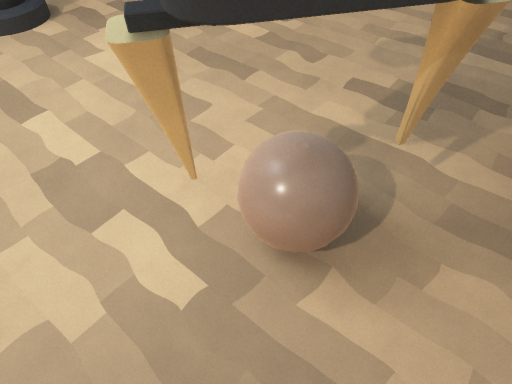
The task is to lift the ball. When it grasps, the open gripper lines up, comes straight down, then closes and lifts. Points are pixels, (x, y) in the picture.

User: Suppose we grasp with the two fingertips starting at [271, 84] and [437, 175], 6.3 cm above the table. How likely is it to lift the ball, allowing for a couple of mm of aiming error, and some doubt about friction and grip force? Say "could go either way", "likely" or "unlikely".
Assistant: unlikely
